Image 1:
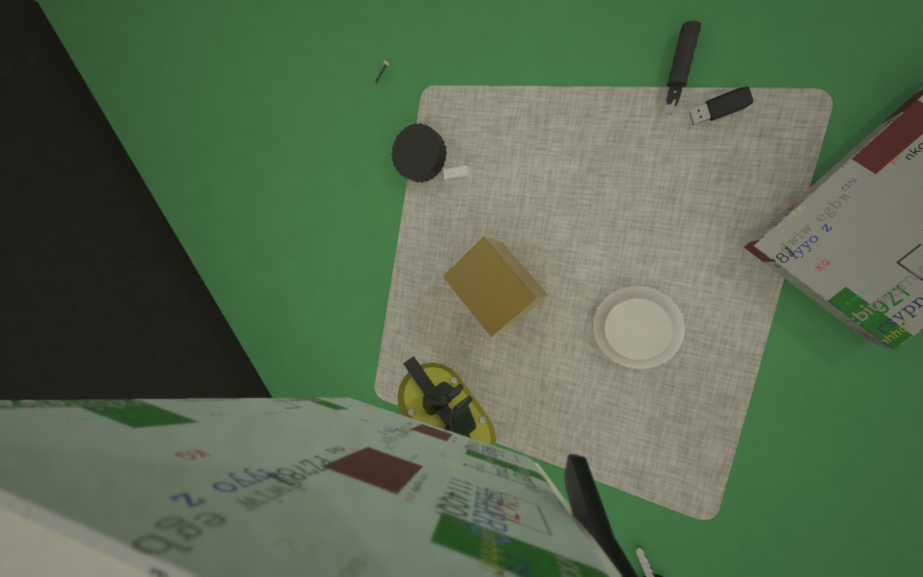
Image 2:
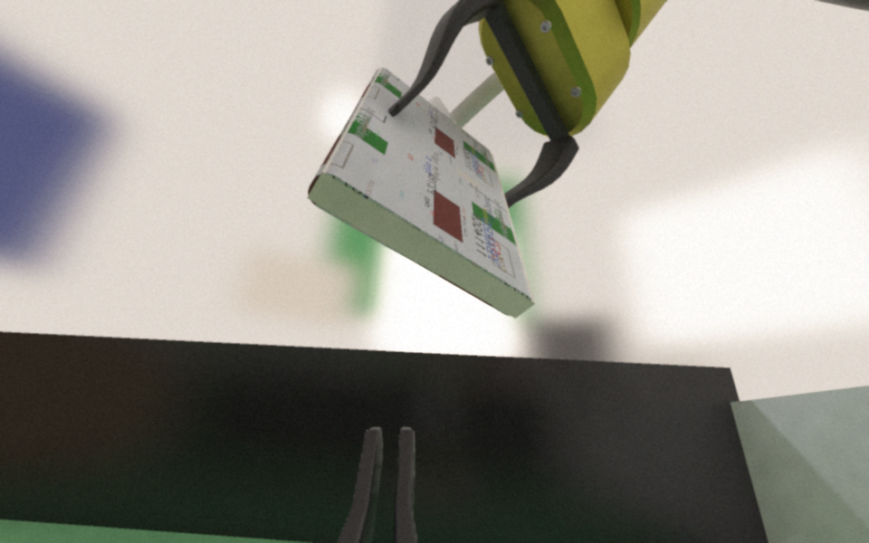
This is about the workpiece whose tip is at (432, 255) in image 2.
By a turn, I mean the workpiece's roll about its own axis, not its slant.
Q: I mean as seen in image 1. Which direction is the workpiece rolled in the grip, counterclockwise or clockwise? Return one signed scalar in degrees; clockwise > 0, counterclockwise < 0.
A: 17

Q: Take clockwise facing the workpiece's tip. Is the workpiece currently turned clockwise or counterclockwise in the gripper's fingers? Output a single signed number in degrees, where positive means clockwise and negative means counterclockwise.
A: -17
